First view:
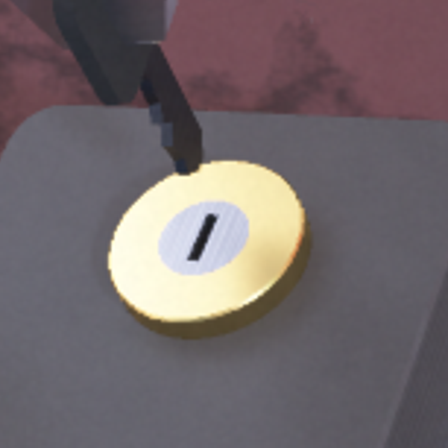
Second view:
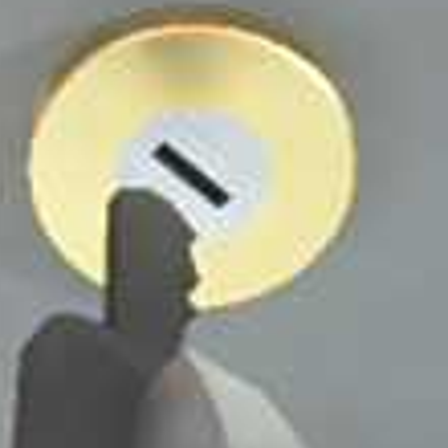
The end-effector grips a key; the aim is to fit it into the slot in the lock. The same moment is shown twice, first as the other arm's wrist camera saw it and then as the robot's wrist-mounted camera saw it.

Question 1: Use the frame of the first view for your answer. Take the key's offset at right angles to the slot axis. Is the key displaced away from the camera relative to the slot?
Yes
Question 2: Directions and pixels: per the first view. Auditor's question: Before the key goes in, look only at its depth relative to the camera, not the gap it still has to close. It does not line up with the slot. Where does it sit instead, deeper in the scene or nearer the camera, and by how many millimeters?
Deeper in the scene, 4.0 mm
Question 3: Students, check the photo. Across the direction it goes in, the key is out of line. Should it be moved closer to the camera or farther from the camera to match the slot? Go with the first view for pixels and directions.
Closer
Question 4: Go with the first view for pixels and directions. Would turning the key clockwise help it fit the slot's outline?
Yes.
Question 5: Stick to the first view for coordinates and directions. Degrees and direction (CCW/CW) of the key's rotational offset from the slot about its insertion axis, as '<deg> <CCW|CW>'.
8 CCW
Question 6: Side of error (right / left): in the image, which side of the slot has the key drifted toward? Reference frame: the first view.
Right
